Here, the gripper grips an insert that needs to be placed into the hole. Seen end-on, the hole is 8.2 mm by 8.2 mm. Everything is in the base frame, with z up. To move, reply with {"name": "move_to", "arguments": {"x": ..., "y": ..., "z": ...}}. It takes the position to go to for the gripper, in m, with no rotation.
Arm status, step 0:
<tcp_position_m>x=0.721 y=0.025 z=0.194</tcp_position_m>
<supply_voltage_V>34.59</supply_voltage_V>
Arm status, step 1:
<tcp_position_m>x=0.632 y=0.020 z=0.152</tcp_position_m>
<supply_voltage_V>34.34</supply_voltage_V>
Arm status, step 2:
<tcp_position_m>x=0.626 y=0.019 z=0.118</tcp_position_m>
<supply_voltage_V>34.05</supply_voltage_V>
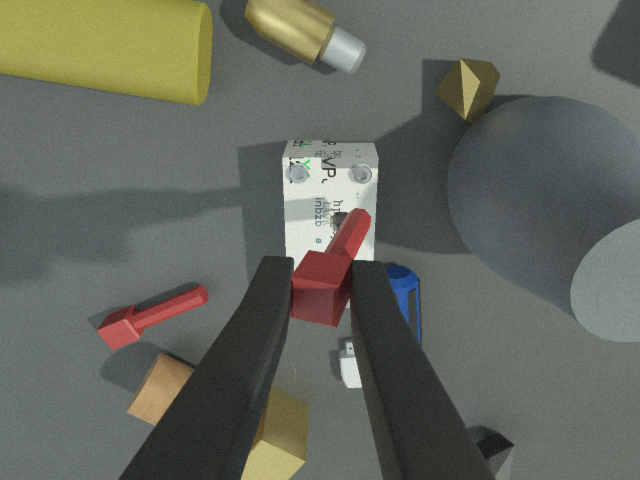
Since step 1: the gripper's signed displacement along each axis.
x=-0.006 y=-0.001 z=-0.034
